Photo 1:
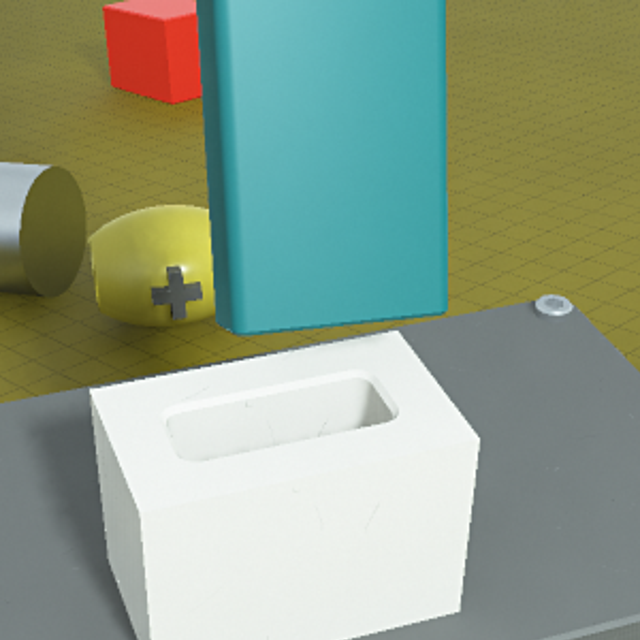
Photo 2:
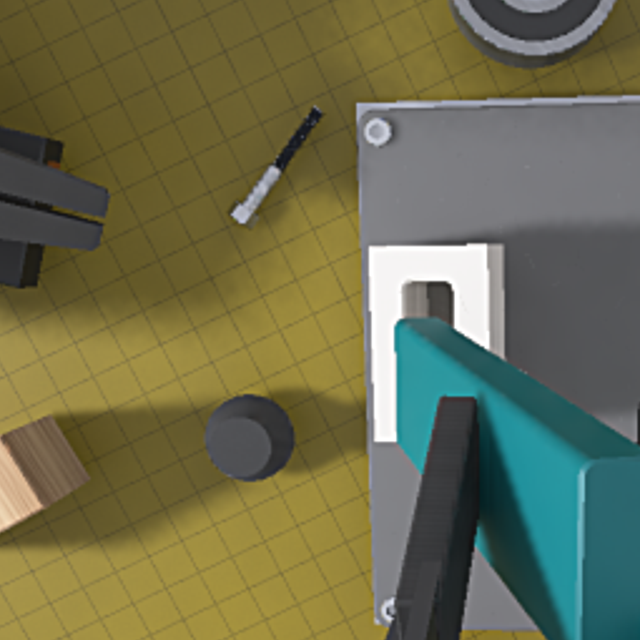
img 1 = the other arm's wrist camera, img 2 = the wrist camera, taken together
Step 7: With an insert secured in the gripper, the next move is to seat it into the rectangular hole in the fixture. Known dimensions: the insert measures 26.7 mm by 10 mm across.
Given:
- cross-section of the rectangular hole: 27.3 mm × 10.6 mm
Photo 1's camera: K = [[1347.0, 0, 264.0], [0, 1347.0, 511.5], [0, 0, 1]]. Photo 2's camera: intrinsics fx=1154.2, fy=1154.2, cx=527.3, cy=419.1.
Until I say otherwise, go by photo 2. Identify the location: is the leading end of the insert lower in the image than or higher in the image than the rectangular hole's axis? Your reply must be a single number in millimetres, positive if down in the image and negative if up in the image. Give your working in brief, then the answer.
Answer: Tip at (418, 381), rectangular hole at (430, 345)
Gap along the axis ≈ 12.4 mm
Pushed straight in, it lands at (429, 375)
Its miss has a component of 30.1 px down in the image
Scale that way ≈ 4.62 px/mm
Offset = 30.1 / 4.62 = 6.5 mm
So: 6.5
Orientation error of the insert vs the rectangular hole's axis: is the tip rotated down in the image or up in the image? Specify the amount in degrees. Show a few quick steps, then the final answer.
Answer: Tip at (418, 381)
50 mm back along its center line: (478, 438)
If it were straight, that would be at (361, 418)
The difference has a component of 21.9 px down in the image
At about 6.03 px/mm, that's 21.9 / 6.03 = 3.6 mm
Its tail end leans asin(3.6 / 50) = 4° that way, so its tip points up in the image
So: up, 4 deg
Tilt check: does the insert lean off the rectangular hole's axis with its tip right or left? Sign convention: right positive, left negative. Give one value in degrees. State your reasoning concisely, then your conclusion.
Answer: Tip at (418, 381)
50 mm back along its center line: (478, 438)
If it were straight, that would be at (361, 418)
The difference has a component of 112.5 px right
At about 6.02 px/mm, that's 112.5 / 6.02 = 18.7 mm
Its tail end leans asin(18.7 / 50) = 22° that way, so its tip points left
So: -22
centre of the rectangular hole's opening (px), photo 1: (279, 413)
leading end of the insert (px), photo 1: (332, 319)
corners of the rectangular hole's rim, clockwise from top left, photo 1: (161, 411), (366, 370), (398, 416), (185, 461)
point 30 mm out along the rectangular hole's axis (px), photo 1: (279, 190)
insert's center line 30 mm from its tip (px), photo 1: (322, 52)
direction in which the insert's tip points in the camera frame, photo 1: [0.05, 0.95, 0.31]
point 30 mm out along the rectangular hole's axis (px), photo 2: (401, 358)
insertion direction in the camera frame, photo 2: [0.10, -0.15, 0.98]
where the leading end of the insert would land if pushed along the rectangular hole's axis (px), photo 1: (329, 405)
